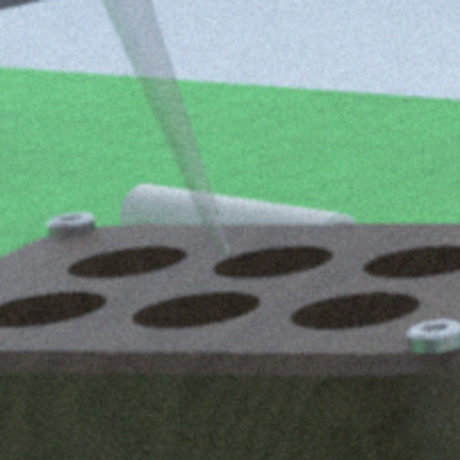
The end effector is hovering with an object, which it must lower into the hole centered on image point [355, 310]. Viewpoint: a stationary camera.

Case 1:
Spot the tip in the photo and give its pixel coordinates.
(225, 255)
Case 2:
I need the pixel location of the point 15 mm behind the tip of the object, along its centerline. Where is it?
(179, 136)
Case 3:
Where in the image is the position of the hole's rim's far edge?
(352, 293)
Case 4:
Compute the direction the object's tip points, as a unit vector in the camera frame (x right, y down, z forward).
[0.35, 0.94, 0.04]
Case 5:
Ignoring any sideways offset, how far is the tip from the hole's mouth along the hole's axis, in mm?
7.6 mm
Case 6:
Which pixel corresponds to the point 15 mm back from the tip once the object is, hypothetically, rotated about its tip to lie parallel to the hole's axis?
(212, 130)
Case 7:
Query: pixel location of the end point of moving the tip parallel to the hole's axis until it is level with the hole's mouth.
(231, 318)
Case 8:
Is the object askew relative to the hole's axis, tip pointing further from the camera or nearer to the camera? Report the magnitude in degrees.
7° nearer
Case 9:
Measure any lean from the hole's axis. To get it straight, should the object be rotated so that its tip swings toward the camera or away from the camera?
Away from the camera
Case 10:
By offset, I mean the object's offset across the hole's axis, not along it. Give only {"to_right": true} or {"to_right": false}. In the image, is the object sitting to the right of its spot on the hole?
{"to_right": false}
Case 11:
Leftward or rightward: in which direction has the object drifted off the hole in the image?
Leftward
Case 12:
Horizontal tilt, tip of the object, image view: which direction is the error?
Right
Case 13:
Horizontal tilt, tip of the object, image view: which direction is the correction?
Left
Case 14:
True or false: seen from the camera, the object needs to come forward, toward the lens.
True
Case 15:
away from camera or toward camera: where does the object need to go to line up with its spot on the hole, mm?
toward camera, 3.8 mm
